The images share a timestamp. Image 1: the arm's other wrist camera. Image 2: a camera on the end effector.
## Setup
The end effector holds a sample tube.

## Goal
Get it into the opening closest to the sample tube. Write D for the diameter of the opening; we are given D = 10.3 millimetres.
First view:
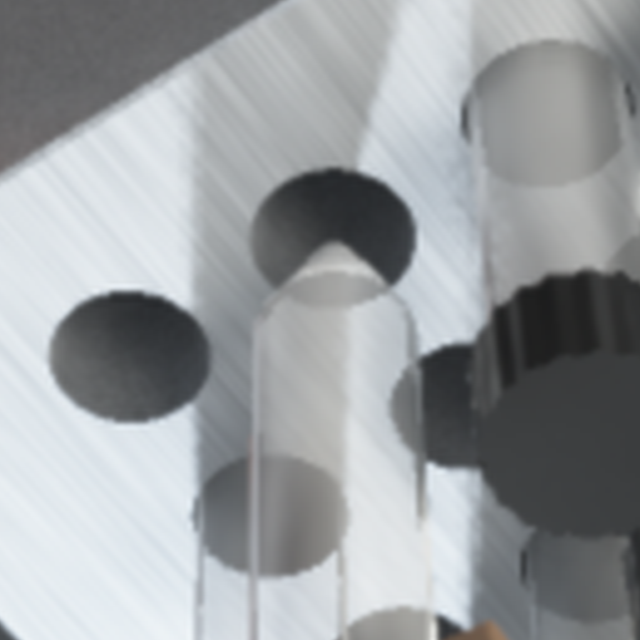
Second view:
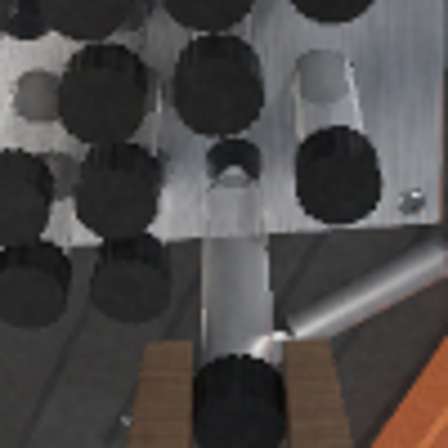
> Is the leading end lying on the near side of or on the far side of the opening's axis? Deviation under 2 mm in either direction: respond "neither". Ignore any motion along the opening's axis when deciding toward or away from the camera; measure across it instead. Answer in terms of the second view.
neither

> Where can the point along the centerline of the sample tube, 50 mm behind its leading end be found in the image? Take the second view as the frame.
[237, 373]

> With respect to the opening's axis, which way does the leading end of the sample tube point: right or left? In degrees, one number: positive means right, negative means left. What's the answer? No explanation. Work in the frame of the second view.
0

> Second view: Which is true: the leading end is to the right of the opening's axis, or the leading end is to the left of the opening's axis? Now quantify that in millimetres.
0 mm

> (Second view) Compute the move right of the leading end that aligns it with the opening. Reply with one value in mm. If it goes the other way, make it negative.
0

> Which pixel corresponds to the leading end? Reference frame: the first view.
[334, 260]

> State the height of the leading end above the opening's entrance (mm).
2 mm

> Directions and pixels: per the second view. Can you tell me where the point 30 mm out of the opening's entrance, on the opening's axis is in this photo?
[235, 270]

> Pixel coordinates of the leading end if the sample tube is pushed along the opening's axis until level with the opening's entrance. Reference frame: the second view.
[234, 163]

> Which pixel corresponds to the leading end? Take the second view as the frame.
[234, 170]

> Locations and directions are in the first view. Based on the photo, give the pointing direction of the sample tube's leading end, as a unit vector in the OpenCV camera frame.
[0.00, -0.57, 0.82]

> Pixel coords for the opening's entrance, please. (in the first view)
[333, 239]

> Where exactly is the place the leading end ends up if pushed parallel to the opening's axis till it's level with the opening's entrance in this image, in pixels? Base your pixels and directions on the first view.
[333, 239]

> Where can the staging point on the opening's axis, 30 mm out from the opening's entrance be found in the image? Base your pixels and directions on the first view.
[342, 538]

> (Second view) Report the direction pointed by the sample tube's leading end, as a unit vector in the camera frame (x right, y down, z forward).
[0.00, -0.57, 0.82]

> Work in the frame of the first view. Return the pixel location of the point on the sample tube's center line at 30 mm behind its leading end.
[340, 564]

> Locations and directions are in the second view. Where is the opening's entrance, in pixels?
[234, 163]
